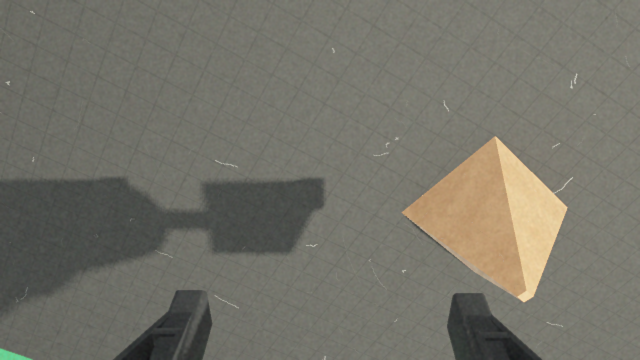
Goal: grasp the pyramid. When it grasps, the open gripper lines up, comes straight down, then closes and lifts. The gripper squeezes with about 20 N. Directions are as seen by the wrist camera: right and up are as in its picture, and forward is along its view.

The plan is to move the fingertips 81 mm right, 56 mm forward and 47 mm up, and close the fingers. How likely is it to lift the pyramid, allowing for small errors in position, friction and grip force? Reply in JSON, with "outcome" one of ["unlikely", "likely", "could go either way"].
{"outcome": "unlikely"}
